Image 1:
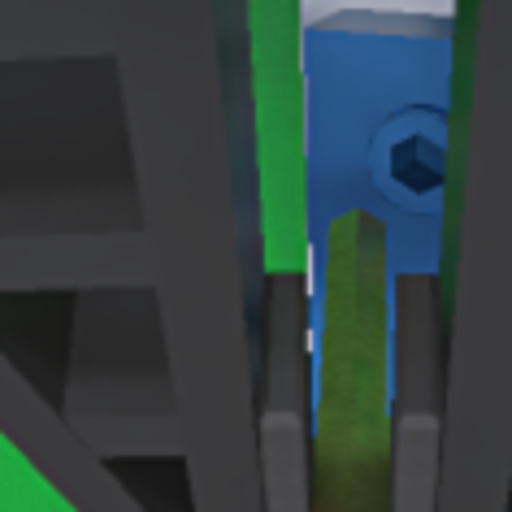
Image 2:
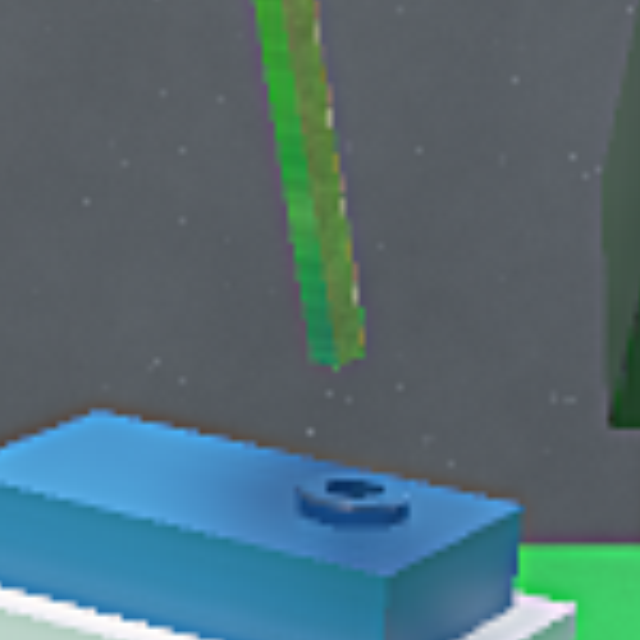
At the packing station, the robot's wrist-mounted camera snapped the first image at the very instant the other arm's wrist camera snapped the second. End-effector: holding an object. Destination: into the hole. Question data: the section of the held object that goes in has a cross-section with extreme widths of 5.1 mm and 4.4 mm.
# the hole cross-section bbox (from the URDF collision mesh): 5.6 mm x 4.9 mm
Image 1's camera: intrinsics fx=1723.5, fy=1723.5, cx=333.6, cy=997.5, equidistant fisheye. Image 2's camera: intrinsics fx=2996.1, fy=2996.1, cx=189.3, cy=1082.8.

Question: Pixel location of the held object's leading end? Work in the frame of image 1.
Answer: (357, 235)
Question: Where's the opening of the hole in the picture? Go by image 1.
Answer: (418, 164)
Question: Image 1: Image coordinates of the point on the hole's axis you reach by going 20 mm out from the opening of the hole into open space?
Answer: (327, 236)
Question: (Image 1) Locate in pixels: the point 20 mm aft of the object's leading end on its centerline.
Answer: (355, 333)
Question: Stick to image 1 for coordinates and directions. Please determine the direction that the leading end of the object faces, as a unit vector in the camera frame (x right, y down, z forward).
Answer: [0.02, -0.71, 0.70]
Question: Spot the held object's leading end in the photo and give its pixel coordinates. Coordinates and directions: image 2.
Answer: (338, 352)
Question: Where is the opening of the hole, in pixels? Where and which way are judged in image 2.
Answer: (354, 488)
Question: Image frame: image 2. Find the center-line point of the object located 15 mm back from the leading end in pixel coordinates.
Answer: (314, 191)
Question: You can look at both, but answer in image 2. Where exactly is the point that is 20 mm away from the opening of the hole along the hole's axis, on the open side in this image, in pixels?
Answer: (371, 249)
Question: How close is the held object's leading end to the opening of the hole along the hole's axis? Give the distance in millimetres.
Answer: 10.8 mm
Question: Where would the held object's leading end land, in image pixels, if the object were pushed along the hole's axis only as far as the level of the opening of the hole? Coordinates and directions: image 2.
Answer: (330, 478)
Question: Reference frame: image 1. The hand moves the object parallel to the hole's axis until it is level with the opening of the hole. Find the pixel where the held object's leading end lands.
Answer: (404, 196)
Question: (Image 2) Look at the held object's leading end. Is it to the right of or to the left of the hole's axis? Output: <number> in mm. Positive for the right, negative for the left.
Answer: -2.1
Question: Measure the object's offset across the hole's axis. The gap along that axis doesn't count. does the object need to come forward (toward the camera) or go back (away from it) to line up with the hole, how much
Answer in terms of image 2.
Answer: forward, 2.6 mm
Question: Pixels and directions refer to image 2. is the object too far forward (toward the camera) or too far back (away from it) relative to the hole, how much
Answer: too far back, 2.6 mm
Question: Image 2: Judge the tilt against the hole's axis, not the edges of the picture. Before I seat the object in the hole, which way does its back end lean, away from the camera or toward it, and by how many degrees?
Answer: Toward the camera, by 18 degrees.
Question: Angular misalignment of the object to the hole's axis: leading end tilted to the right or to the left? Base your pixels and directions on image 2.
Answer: Right
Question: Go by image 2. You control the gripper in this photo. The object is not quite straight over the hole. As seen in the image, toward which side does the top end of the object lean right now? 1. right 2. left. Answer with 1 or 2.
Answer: 2
